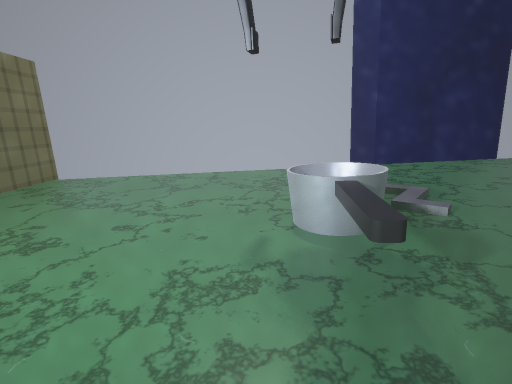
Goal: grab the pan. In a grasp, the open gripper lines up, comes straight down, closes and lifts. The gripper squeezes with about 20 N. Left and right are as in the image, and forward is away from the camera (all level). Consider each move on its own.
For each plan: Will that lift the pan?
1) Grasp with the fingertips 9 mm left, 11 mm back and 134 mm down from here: No
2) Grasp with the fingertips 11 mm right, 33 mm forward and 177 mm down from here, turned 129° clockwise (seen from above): No
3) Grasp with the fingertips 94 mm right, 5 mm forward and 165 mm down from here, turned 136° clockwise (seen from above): Yes
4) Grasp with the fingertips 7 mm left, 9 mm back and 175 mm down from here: Yes
